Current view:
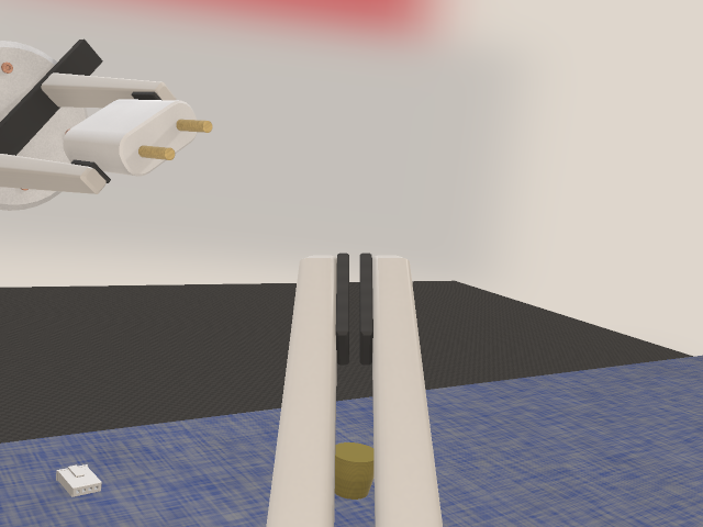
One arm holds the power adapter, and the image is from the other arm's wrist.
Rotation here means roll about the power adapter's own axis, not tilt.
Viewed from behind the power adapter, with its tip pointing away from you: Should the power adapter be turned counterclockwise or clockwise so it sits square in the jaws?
Clockwise

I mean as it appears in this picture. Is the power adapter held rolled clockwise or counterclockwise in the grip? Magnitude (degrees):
Clockwise, 15 degrees
